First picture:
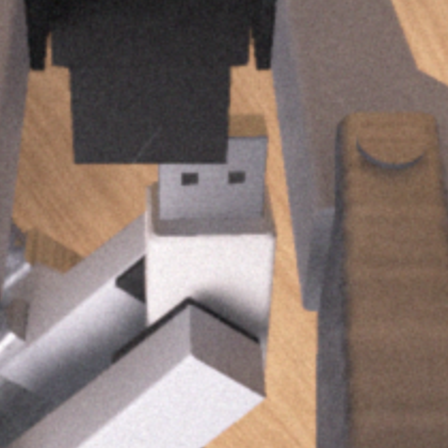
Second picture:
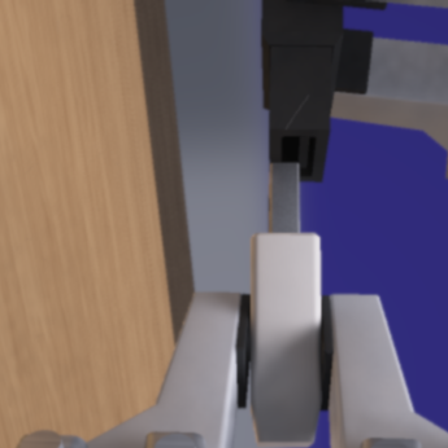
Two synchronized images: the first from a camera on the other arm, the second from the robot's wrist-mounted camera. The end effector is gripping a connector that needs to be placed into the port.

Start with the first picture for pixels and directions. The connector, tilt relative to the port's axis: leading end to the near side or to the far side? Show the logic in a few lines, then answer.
Leading end at [212, 125]
20 mm back along its center line: [208, 256]
If it were straight, that would be at [207, 252]
The difference has a component of 3.6 px to the near side
At about 6.07 px/mm, that's 3.6 / 6.07 = 0.6 mm
Its back end leans asin(0.6 / 20) = 2° that way, so its leading end points to the far side
So: far side
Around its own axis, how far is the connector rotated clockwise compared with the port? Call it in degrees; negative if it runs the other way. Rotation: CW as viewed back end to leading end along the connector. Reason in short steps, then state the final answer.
Across its leading end, its midline runs from [158, 127] to [266, 124]
Matched to the port, that would run from [158, 125] to [266, 125]
So it's rolled about 2° clockwise
So: 2
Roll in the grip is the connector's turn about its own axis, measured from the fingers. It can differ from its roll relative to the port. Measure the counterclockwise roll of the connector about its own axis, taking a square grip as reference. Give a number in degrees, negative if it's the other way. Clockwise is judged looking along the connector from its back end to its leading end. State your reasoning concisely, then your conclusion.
Across its leading end, its midline runs from [158, 127] to [266, 124]
Square in the fingers, that would run from [158, 125] to [266, 125]
So it's rolled about 2° clockwise
So: -2
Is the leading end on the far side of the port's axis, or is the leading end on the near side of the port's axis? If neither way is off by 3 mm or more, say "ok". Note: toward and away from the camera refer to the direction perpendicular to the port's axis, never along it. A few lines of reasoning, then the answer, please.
The first picture: leading end at [212, 125], port at [150, 136]
The second picture: leading end at [282, 179], port at [297, 157]
Let g be the gap along the axis, d the offset away from the first picture's camera, and s the offset to the right in the first picture
s ≈ 6.9 mm
In the first picture it looks -1.2 mm out along the axis: 0.76 g - 0.65 d + 0.02 s = -1.2
In the second picture it looks -2.3 mm across the axis (right is positive): -1.0 d + 0.02 s = -2.3
Solving: g = 0.3 mm, d = 2.4 mm
So: ok
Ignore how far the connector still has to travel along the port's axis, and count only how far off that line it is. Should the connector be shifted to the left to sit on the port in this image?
Yes
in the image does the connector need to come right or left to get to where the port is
left
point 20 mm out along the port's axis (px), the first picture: [150, 264]
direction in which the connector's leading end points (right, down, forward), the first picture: [-0.01, -0.84, -0.55]
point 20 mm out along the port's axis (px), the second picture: [294, 282]
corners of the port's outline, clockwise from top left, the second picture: [281, 135], [316, 136], [312, 177], [280, 176]
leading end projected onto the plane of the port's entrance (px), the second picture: [283, 178]
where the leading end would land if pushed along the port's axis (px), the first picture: [212, 124]
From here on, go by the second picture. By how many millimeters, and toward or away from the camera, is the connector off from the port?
6.9 mm away from the camera.
